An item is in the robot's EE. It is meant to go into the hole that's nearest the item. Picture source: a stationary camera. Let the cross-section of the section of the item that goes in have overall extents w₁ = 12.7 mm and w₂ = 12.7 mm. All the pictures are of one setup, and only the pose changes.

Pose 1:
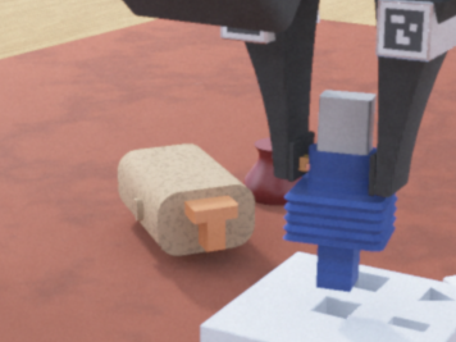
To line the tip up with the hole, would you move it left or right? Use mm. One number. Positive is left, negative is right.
0.1
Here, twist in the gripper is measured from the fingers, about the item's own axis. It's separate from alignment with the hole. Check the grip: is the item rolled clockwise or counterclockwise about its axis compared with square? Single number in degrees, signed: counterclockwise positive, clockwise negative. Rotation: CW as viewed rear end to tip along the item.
12
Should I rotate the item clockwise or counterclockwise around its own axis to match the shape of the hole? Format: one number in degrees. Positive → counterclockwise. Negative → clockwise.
-12
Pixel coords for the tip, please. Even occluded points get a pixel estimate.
(337, 284)
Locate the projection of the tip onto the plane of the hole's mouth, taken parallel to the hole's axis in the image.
(336, 307)
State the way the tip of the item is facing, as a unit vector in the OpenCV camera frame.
[-0.01, 0.92, 0.38]

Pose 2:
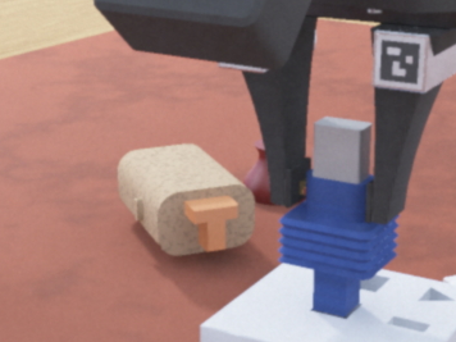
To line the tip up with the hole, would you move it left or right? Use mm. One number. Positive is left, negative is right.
0.0
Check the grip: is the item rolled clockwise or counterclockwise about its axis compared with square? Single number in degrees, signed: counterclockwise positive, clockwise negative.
0
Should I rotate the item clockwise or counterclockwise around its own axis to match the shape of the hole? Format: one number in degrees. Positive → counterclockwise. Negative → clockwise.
0
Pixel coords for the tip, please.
(336, 306)
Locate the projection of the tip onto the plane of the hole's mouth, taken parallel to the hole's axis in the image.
(336, 307)
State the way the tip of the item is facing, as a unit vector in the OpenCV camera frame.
[0.01, 0.91, 0.41]

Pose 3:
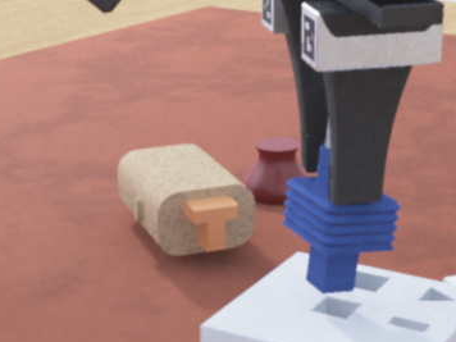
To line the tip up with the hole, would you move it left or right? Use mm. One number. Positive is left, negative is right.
-2.7
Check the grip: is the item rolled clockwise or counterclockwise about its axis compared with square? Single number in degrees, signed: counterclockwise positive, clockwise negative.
12
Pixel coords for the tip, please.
(329, 286)
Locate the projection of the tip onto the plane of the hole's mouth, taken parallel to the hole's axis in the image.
(328, 305)
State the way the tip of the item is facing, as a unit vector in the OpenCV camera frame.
[-0.09, 0.93, 0.36]

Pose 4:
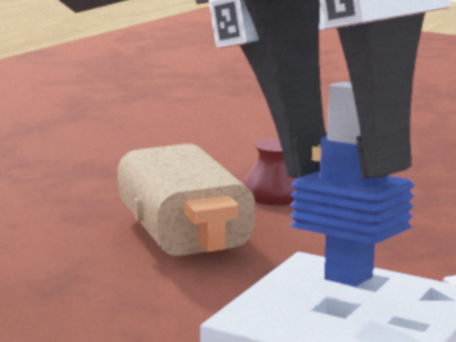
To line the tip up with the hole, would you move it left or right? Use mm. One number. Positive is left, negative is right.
4.0
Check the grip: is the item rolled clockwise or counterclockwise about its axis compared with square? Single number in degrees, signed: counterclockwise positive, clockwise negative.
17
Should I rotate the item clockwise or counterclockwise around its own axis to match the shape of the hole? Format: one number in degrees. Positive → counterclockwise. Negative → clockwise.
6
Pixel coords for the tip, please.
(348, 279)
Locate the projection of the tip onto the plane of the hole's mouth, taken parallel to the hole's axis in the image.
(347, 310)
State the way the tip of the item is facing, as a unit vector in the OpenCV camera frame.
[-0.01, 0.95, 0.32]

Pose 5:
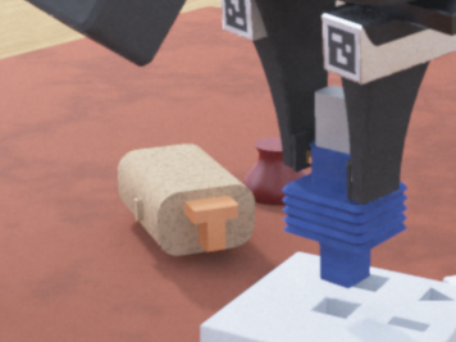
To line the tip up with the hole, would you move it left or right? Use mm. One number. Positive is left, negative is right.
2.8
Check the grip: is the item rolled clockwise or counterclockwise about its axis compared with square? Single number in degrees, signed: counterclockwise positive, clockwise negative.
13
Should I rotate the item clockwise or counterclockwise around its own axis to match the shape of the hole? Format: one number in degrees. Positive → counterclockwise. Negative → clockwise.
13
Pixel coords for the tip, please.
(345, 278)
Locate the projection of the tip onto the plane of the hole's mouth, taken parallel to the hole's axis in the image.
(344, 306)
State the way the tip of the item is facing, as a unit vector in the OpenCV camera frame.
[0.06, 0.90, 0.44]

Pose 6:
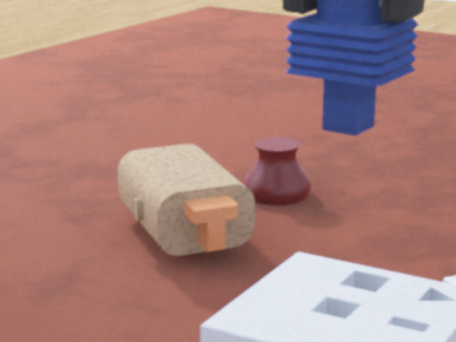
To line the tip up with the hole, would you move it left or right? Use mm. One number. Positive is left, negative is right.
1.8
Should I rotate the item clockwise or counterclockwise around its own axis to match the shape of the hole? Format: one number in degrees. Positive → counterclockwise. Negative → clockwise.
5
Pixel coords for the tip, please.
(348, 128)
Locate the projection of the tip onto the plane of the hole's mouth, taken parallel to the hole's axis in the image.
(341, 308)
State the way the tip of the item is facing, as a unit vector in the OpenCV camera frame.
[0.01, 0.91, 0.41]

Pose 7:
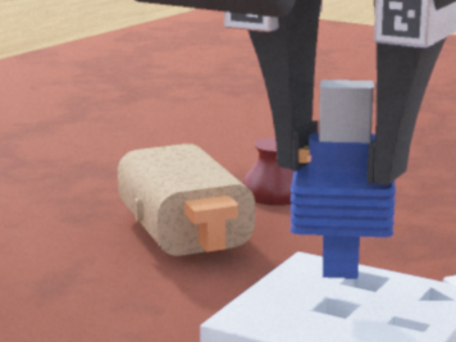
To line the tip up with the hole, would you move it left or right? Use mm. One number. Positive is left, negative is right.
1.0
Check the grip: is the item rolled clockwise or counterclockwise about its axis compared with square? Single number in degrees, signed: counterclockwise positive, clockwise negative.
23
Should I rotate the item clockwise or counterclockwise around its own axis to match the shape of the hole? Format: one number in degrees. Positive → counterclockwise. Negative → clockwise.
-23
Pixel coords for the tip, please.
(340, 271)
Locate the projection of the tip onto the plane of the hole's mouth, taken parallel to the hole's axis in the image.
(339, 304)
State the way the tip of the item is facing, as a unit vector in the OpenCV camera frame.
[0.02, 0.91, 0.41]

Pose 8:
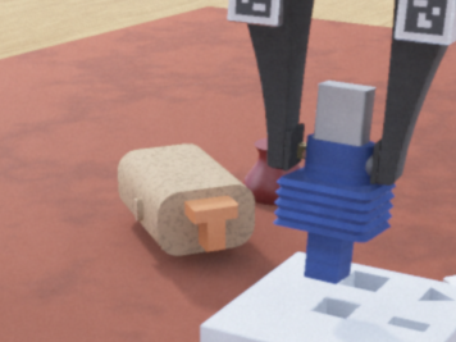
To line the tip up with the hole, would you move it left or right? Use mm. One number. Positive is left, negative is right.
-3.6
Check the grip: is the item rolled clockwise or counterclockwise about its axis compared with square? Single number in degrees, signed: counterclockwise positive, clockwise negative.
-8
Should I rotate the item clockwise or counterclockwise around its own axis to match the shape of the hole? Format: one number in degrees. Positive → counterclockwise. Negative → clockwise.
-2
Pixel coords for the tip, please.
(326, 276)
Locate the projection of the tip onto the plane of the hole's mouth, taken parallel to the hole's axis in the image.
(325, 306)
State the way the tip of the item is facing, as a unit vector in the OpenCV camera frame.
[-0.06, 0.94, 0.33]
